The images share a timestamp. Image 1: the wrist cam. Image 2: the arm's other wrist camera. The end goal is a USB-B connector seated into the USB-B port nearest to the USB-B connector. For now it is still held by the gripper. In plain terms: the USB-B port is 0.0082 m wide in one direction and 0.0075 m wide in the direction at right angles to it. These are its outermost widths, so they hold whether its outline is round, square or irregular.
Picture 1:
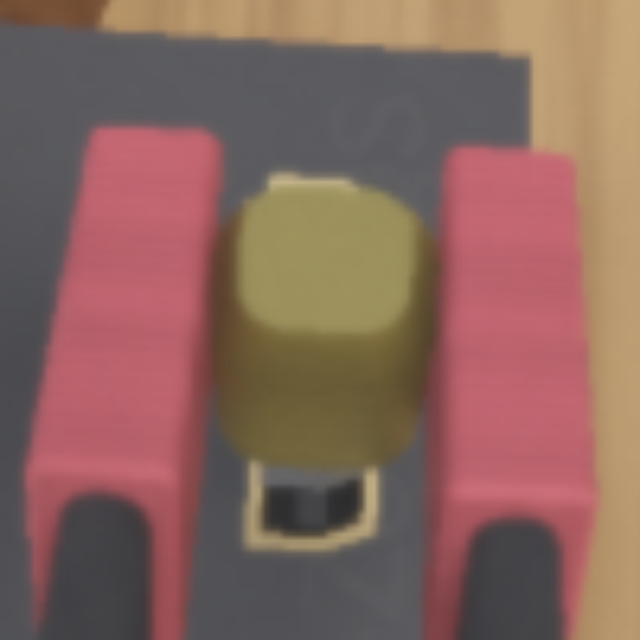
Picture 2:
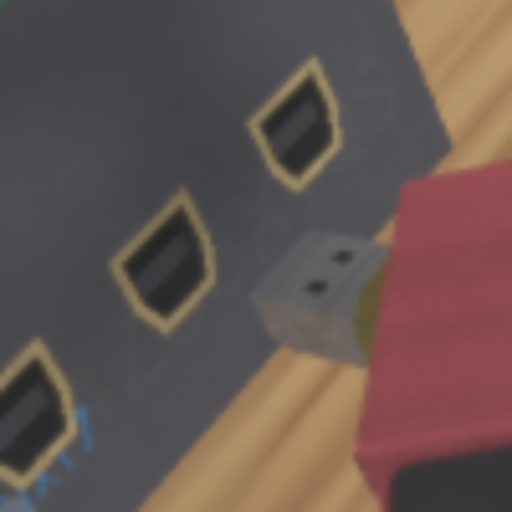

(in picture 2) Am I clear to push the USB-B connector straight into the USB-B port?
Yes. It's lined up and straight, so slide it straight in.
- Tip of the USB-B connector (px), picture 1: (316, 431)
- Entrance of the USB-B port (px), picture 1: (313, 483)
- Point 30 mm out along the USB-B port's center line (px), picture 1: (319, 371)
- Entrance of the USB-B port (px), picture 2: (169, 267)
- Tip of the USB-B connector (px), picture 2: (294, 294)
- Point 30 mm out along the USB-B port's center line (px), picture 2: (440, 327)
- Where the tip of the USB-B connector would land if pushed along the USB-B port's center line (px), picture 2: (170, 266)
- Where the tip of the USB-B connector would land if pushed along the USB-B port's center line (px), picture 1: (313, 482)

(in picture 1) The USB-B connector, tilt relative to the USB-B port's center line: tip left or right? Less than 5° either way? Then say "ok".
ok
